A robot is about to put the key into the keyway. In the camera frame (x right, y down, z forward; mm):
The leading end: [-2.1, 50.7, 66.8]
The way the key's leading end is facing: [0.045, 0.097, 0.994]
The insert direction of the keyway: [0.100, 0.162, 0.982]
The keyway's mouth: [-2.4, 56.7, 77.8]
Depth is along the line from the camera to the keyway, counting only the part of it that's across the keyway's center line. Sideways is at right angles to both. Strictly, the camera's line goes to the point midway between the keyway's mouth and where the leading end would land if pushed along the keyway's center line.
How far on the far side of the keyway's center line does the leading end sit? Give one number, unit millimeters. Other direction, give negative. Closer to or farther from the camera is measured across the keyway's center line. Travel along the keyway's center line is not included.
-4.3
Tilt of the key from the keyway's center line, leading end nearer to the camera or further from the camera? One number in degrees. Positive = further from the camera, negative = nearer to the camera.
-3
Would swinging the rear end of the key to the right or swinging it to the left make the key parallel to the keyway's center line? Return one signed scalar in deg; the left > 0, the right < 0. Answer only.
4
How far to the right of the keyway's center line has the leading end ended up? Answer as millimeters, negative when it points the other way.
0.4
